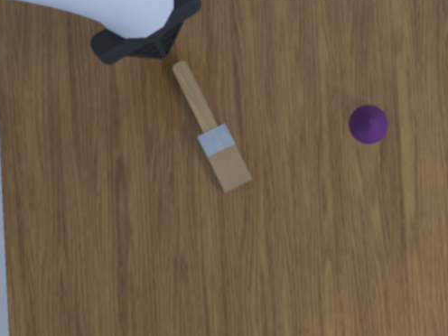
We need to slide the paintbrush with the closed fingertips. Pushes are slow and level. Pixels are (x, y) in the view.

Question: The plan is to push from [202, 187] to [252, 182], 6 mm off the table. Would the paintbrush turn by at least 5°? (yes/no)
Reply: yes
